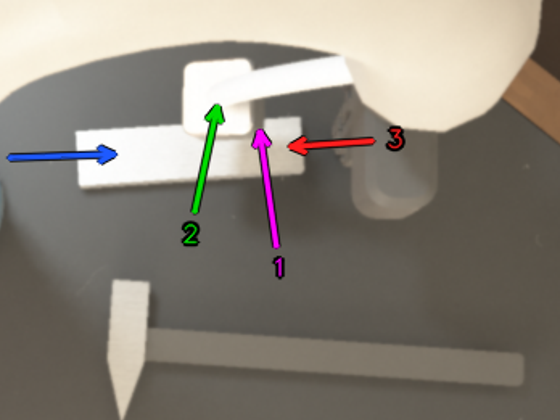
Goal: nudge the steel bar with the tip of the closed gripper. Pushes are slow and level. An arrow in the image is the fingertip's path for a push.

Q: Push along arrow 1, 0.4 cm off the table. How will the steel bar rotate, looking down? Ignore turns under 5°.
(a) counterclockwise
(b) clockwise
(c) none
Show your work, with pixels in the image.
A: The push goes from [276, 246] to [259, 132].
In the image, it goes mostly up.
The center of mass is at [189, 153].
The push's line passes right of the center of mass.
Pushing up, right of the center of mass, turns it counterclockwise.
Answer: a
